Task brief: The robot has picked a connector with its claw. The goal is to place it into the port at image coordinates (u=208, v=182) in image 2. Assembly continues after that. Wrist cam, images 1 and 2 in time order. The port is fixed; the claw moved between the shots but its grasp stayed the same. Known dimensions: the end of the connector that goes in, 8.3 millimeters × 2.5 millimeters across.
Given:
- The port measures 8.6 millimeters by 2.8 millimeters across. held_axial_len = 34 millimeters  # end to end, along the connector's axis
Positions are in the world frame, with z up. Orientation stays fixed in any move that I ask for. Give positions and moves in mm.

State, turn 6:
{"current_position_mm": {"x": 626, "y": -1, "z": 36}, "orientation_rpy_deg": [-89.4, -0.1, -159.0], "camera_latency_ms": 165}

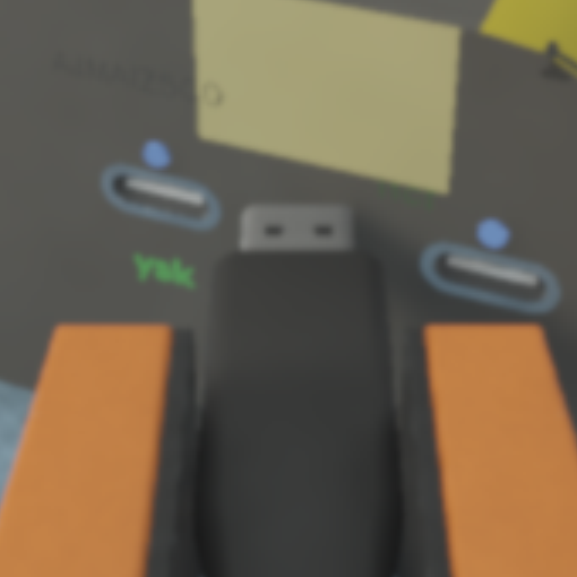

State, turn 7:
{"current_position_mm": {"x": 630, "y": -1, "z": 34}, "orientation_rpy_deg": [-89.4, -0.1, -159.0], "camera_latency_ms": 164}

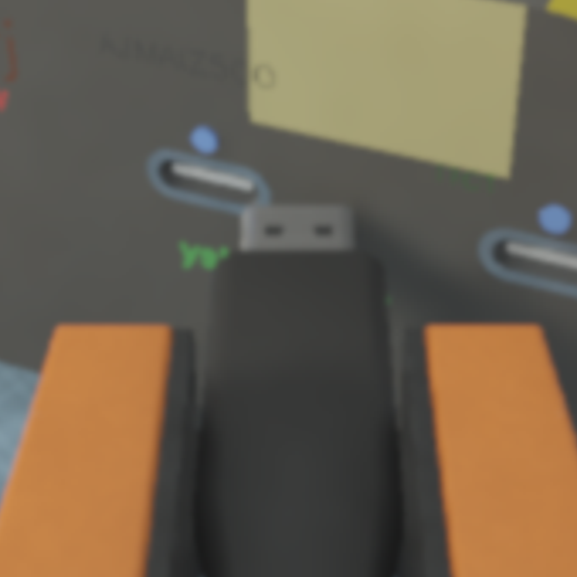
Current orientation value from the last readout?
[-89.4, -0.1, -159.0]
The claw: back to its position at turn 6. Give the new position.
{"x": 626, "y": -1, "z": 36}
